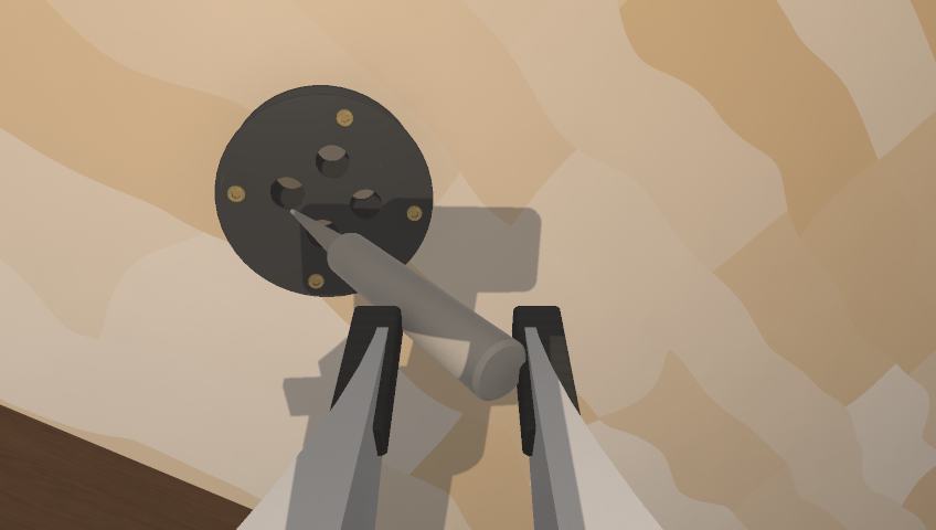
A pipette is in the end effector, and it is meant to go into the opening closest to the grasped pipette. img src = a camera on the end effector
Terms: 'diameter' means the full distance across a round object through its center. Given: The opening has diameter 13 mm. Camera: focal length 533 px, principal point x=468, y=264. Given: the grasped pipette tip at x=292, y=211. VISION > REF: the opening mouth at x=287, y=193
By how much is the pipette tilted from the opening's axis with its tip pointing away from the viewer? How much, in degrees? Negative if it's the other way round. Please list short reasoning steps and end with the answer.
Tip at x=292, y=211
50 mm back along its center line: x=347, y=253
If it were straight, that would be at x=284, y=265
The difference has a component of 17.4 px toward the viewer
At about 3.11 px/mm, that's 17.4 / 3.11 = 5.6 mm
Its rear end leans asin(5.6 / 50) = 6° that way, so its tip points away from the viewer
So: +6
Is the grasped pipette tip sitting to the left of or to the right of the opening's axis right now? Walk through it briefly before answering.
Tip at x=292, y=211, opening at x=287, y=193
Gap along the axis ≈ 11.6 mm
Pushed straight in, it lands at x=293, y=201
Its miss has a component of 7.7 px to the right
Scale that way ≈ 2.71 px/mm
Offset = 7.7 / 2.71 = 2.8 mm
So: Right
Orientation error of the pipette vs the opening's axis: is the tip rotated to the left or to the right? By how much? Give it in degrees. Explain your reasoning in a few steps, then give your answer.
Tip at x=292, y=211
50 mm back along its center line: x=347, y=253
If it were straight, that would be at x=284, y=265
The difference has a component of 60.4 px to the right
At about 3.49 px/mm, that's 60.4 / 3.49 = 17.3 mm
Its rear end leans asin(17.3 / 50) = 20° that way, so its tip points to the left
So: Left, 20°
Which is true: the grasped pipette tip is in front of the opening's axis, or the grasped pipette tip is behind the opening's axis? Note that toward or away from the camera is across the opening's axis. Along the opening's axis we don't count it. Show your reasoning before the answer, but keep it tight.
Tip at x=292, y=211, opening at x=287, y=193
Gap along the axis ≈ 11.6 mm
Pushed straight in, it lands at x=293, y=201
Its miss has a component of 7.0 px away from the viewer
Scale that way ≈ 2.45 px/mm
Offset = 7.0 / 2.45 = 2.9 mm
So: Behind
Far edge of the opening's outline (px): x=284, y=209
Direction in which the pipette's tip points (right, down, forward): [-0.58, -0.33, 0.75]
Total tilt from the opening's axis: 21°
